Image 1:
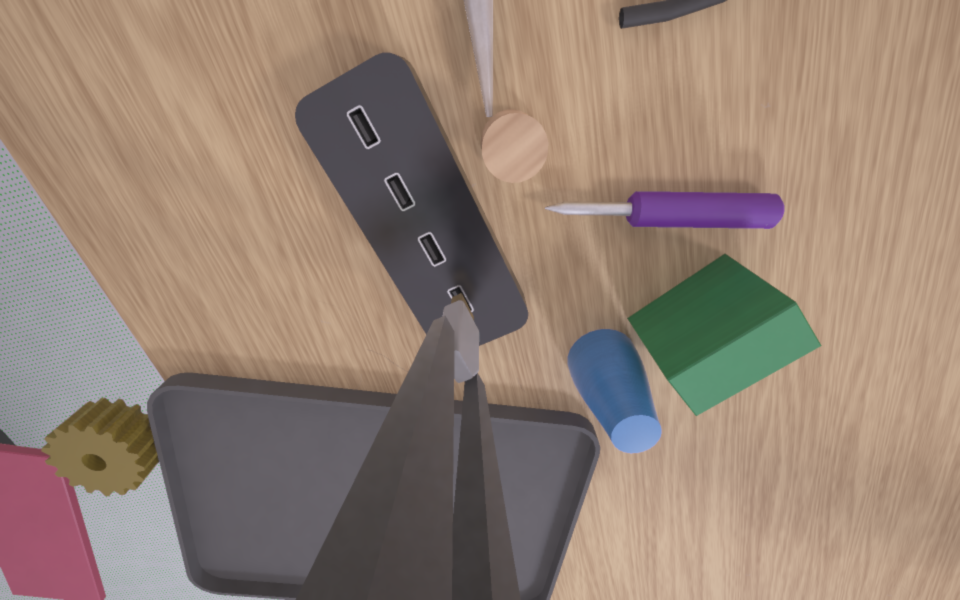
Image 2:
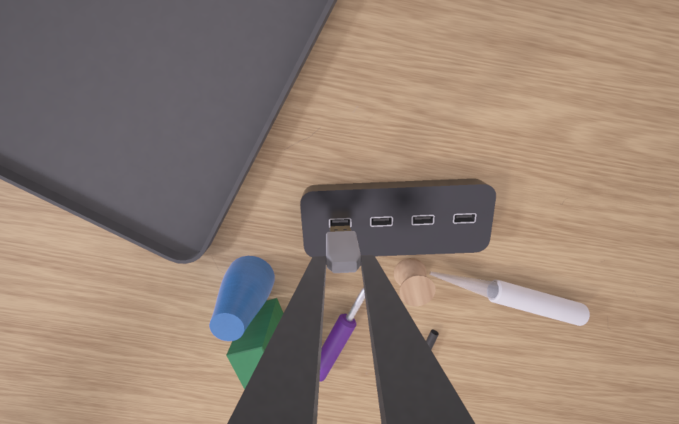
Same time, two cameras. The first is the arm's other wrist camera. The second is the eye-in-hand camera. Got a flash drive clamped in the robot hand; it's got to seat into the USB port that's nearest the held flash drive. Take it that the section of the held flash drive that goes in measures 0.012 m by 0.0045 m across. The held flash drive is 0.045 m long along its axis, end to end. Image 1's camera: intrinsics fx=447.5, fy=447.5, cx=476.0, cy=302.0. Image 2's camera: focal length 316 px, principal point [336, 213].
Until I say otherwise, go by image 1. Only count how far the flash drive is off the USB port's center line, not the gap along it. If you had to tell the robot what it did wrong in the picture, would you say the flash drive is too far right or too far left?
I'd say it's too far right.

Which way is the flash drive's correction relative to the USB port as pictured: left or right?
Left

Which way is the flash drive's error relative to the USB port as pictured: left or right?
Right

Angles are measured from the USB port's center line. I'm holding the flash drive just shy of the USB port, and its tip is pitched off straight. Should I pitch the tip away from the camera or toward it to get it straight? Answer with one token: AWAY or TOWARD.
TOWARD
